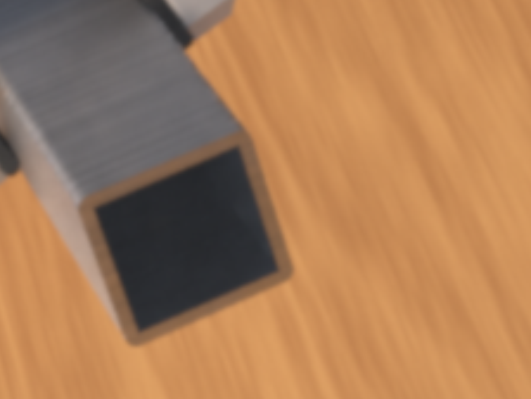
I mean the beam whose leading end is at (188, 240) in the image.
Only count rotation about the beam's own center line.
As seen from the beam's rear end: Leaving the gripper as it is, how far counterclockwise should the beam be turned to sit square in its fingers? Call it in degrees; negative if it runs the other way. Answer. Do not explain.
-15
